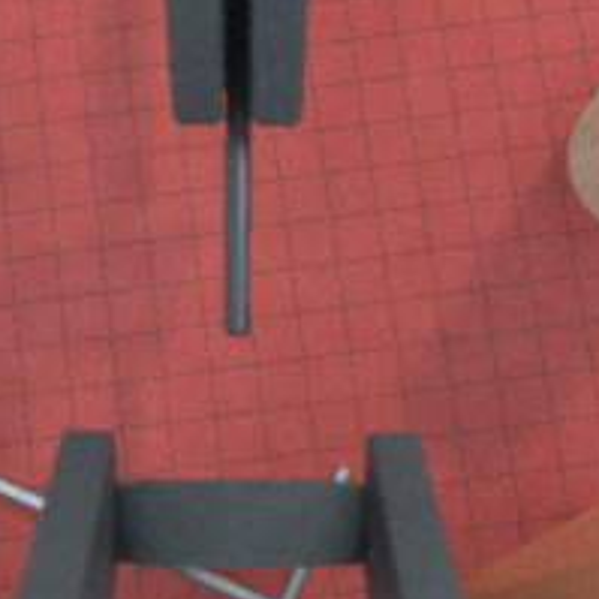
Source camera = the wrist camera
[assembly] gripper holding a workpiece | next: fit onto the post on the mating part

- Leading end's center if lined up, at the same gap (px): [235, 482]
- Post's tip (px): [236, 333]
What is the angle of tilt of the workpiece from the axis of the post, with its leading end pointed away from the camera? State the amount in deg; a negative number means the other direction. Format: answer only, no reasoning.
0
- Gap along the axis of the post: 0.0207 m
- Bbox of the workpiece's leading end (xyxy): [114, 477, 367, 485]
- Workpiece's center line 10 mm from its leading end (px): [240, 555]
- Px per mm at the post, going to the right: 7.2
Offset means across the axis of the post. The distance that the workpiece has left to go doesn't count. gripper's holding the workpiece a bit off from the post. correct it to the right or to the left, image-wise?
to the left
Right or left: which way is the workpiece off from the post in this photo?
It's off to the right.
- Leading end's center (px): [241, 482]
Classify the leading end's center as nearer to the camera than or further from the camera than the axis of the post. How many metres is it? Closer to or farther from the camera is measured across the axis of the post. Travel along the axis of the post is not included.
Unclear from this view: probably between 0.0050 m nearer and 0.0060 m further. A closer look or another angle would help.
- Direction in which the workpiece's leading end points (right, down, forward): [0.00, -1.00, 0.06]
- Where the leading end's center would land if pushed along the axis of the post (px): [242, 332]
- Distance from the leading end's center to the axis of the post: 0.0012 m
